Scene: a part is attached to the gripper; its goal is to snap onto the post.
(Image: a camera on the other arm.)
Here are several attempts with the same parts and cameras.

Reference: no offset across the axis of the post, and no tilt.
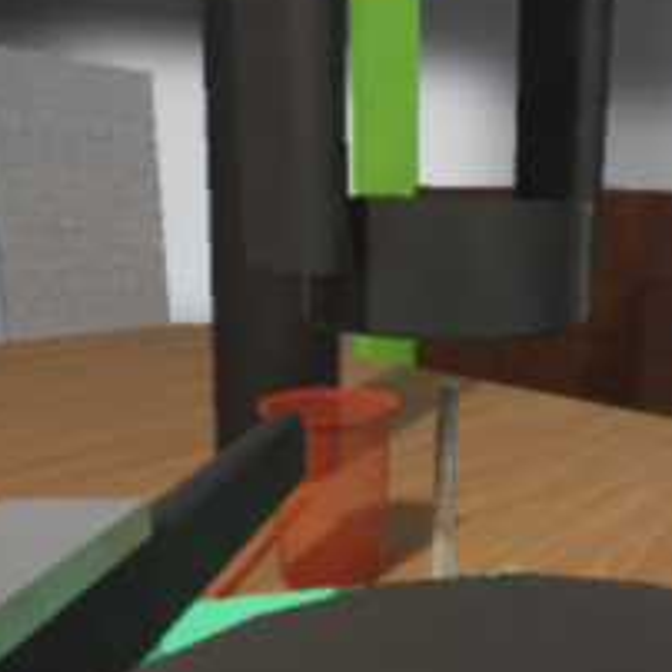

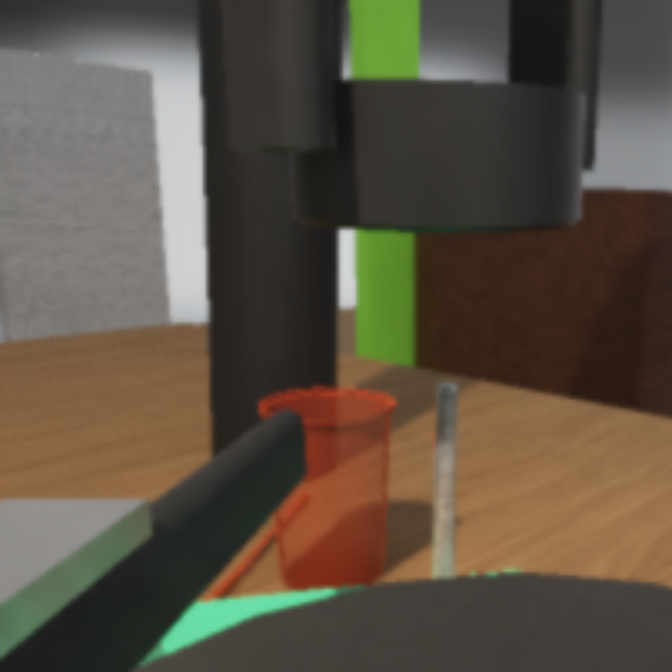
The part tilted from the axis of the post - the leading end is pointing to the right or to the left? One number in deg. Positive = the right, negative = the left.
0.9
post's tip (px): (446, 384)

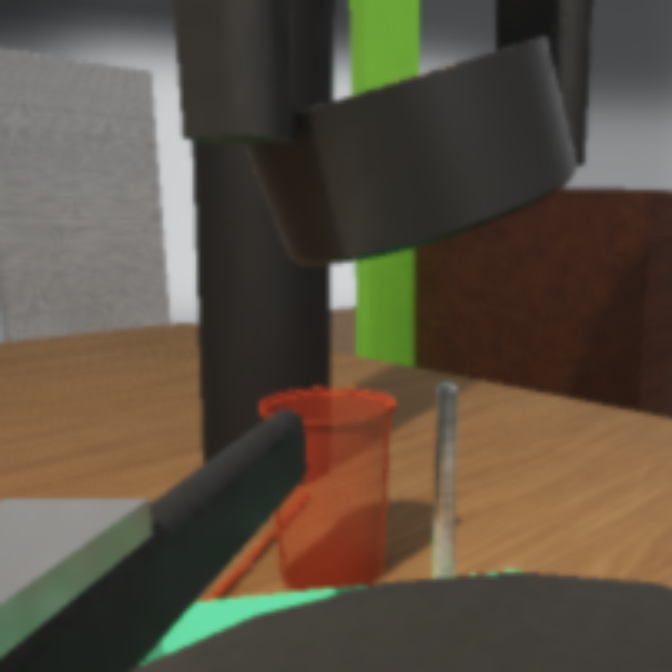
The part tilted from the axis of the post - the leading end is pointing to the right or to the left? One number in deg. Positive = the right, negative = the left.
18.3
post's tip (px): (446, 384)

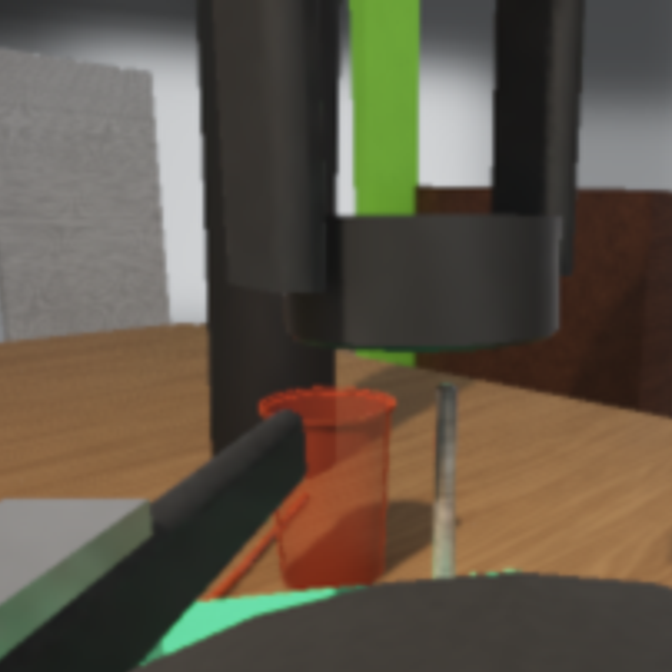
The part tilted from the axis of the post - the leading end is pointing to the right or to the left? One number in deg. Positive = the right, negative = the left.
1.4
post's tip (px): (446, 384)

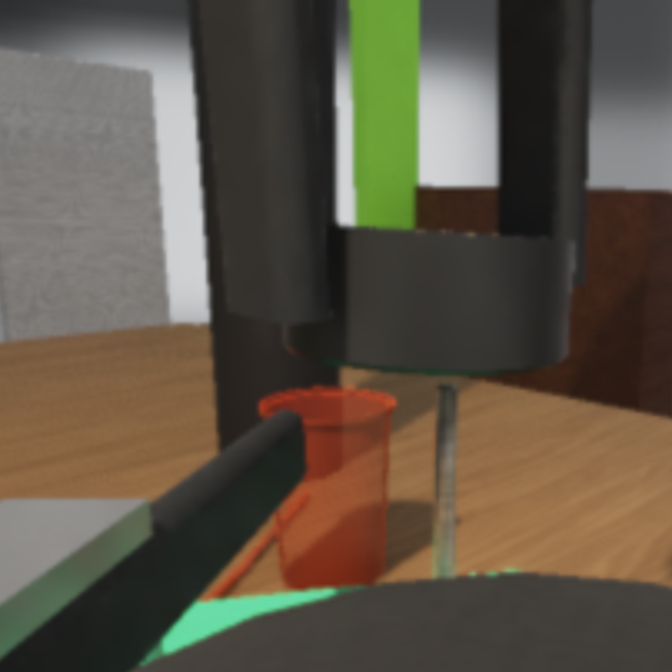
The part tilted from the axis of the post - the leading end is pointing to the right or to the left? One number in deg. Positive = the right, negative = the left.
-2.2
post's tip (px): (446, 384)

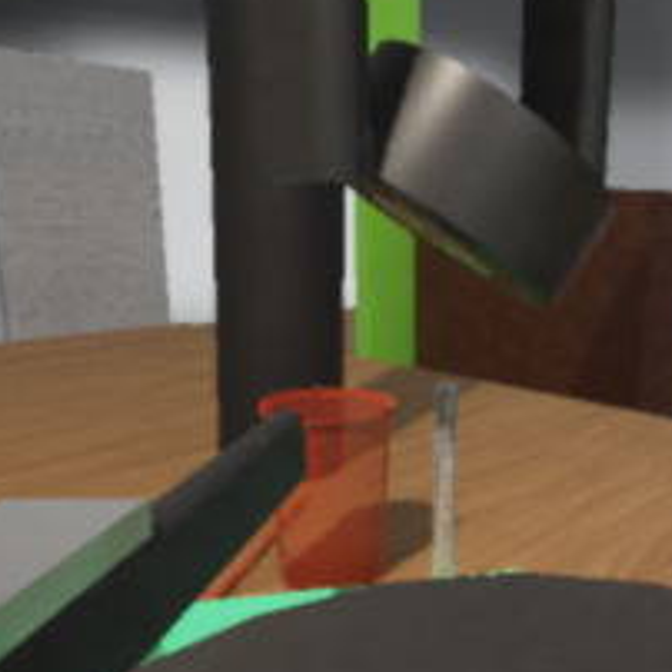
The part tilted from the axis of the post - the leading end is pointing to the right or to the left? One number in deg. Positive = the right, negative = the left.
-32.1
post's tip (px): (446, 384)

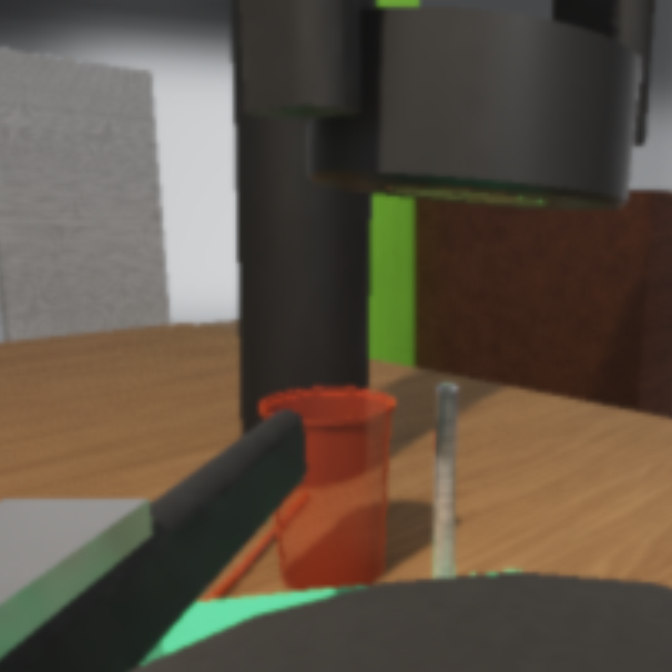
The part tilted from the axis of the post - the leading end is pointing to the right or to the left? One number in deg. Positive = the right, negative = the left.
-2.8
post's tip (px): (446, 384)

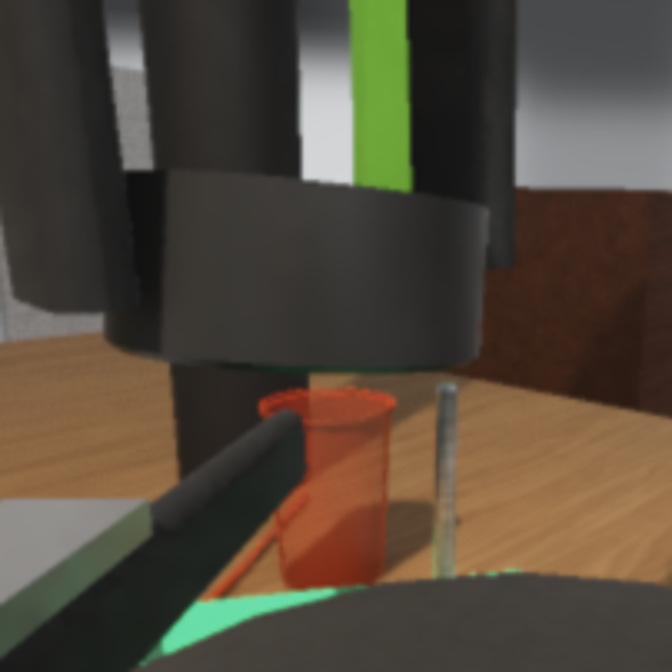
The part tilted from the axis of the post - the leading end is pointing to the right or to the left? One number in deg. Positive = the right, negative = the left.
-3.2
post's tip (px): (446, 384)
